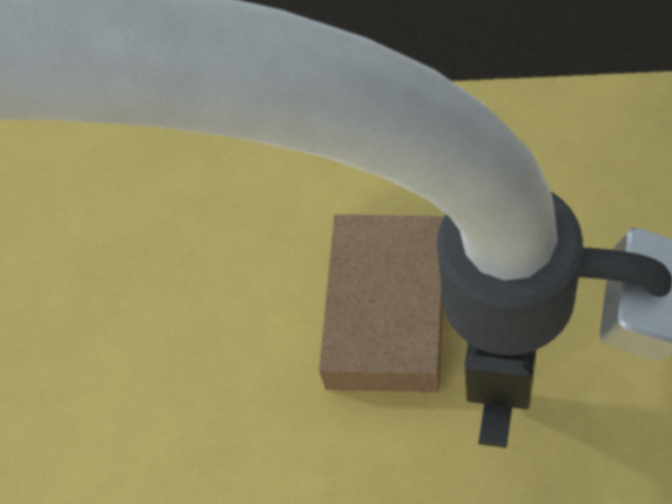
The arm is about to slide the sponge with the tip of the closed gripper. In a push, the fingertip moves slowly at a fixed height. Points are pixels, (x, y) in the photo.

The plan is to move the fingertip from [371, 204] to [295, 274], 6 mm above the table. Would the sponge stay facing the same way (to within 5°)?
No.
